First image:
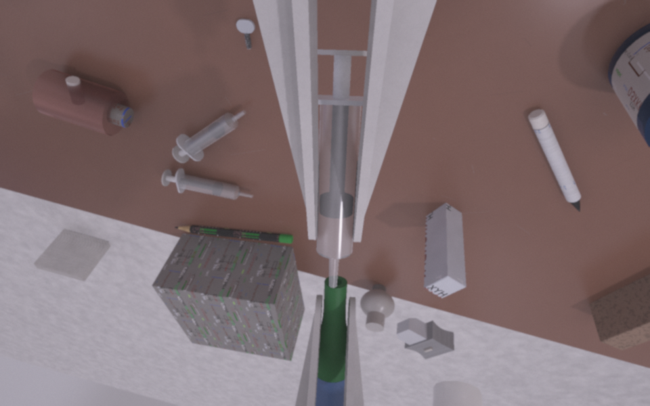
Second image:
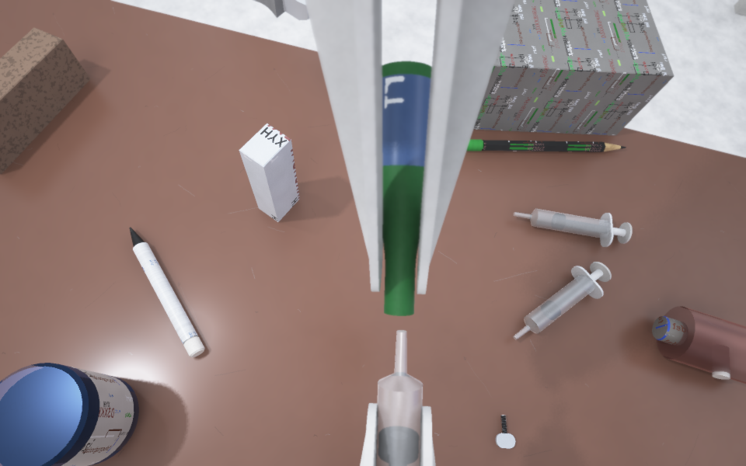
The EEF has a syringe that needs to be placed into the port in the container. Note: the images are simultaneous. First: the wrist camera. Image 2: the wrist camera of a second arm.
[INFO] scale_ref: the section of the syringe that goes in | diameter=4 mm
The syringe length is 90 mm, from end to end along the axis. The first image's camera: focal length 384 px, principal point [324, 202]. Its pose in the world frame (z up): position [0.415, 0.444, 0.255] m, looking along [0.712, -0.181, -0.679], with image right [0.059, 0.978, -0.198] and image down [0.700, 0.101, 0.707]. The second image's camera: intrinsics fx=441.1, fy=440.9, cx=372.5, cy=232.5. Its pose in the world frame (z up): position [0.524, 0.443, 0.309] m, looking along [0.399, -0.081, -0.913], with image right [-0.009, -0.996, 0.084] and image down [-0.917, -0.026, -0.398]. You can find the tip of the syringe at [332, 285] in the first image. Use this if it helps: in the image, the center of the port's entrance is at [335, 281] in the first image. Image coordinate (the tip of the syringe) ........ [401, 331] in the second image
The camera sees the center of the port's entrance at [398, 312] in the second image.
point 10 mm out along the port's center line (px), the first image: [336, 261]
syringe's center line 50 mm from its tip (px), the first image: [338, 167]
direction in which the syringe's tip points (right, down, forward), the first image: [-0.03, 0.93, 0.36]
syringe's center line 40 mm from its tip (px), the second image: [398, 458]
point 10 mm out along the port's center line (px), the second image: [398, 342]
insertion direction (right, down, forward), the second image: [0.03, -1.00, -0.02]
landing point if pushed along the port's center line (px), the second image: [402, 318]
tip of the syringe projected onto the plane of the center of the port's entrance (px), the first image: [332, 293]
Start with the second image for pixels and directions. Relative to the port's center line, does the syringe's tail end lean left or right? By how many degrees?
0.0°
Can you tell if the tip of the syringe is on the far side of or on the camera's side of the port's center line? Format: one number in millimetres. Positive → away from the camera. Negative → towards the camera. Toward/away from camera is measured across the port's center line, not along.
-9
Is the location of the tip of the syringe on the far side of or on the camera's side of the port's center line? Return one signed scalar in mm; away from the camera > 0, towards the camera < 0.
-9
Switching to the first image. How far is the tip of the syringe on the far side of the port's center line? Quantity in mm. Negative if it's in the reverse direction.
-9
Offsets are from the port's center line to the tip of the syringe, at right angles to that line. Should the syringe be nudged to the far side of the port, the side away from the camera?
Yes
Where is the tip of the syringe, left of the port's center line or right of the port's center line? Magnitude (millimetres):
left, 1 mm
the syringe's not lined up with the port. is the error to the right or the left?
to the left
